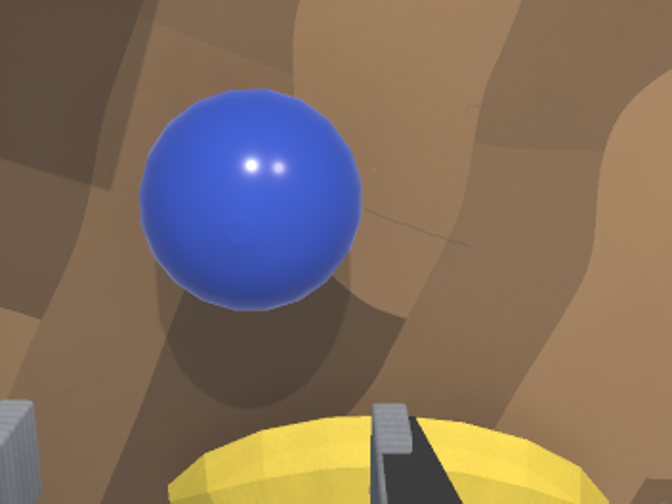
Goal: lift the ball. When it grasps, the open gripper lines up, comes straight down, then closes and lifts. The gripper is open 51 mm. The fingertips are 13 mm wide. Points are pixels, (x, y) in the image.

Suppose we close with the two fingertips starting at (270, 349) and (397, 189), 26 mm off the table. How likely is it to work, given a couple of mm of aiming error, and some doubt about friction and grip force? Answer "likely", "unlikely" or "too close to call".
too close to call
